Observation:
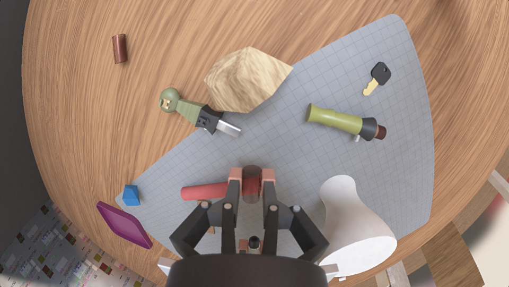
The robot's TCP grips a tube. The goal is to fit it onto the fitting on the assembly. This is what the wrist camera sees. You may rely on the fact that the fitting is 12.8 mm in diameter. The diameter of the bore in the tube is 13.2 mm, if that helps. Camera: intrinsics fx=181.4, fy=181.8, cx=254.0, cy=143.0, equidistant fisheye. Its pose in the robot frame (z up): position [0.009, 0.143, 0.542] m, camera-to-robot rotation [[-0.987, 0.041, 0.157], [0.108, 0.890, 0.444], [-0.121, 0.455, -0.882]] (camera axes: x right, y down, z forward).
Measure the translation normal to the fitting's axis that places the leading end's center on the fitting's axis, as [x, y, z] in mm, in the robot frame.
[-5.6, 0.8, -0.5]

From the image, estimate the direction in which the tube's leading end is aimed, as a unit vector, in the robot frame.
[0.15, 0.99, -0.01]

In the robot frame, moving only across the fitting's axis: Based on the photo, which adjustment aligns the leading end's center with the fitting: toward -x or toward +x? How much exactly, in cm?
0.56 cm -x

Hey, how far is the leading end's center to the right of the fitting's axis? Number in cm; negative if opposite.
-0.57

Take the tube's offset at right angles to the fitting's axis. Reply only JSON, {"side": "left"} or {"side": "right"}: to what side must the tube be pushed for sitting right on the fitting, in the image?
{"side": "right"}
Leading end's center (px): (251, 197)
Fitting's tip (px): (254, 239)
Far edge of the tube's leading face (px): (251, 191)
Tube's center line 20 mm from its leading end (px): (251, 180)
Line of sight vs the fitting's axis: 32°
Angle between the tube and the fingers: 90°
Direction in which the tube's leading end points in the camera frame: [-0.04, 0.88, 0.47]
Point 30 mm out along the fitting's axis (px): (255, 224)
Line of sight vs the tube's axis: 45°
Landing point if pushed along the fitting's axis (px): (249, 239)
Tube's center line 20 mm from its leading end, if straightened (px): (251, 180)
